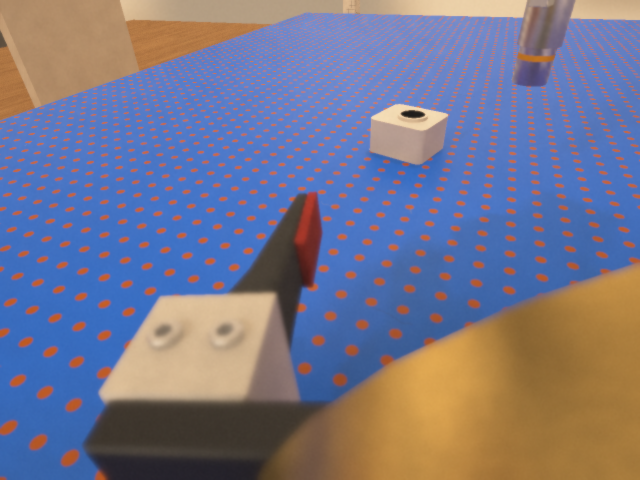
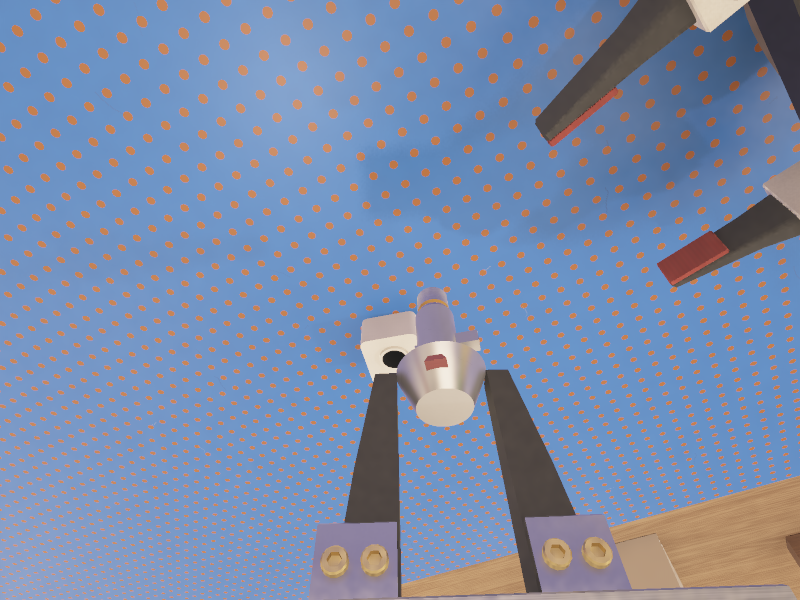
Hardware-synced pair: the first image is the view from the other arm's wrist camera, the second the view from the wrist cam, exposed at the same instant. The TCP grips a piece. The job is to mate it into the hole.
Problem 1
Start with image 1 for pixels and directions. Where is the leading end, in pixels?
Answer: (528, 82)
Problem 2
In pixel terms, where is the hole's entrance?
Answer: (412, 114)
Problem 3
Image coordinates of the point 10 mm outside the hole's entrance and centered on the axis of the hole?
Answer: (415, 92)
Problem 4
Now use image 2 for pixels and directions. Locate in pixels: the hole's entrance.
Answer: (394, 359)
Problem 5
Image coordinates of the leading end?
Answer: (431, 298)
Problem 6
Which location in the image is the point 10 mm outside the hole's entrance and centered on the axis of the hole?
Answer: (394, 374)
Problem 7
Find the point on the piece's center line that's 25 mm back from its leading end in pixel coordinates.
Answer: (437, 346)
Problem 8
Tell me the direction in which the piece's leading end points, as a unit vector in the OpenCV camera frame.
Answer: [-0.02, -0.61, 0.80]
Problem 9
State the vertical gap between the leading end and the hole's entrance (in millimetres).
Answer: 28.4 mm
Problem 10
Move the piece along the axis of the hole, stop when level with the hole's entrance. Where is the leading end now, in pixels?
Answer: (426, 256)
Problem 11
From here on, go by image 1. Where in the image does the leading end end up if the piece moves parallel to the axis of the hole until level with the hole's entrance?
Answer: (507, 161)
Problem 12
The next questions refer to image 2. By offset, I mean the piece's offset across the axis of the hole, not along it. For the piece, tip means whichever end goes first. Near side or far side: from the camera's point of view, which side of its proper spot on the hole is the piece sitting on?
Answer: Near side
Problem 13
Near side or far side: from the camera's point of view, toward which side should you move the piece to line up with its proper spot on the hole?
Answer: Far side
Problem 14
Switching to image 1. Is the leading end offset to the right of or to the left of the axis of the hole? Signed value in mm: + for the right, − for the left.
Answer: 41.2
